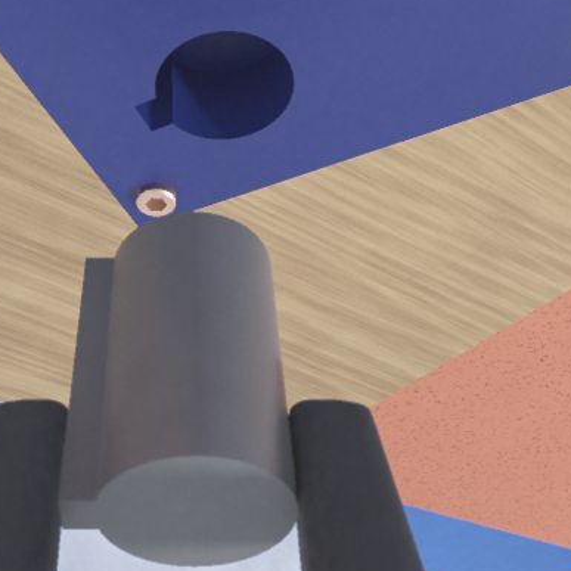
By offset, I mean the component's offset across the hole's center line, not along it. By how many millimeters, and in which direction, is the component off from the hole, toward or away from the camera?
2 mm away from the camera

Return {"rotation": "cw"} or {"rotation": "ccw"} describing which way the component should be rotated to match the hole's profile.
{"rotation": "ccw"}

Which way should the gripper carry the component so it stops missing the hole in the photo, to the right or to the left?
It should carry it to the right.

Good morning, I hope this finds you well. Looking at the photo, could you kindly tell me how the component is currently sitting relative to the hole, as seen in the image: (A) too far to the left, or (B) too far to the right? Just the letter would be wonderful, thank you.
A

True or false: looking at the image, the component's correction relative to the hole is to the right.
True

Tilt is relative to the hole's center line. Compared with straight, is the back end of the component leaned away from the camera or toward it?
Toward the camera
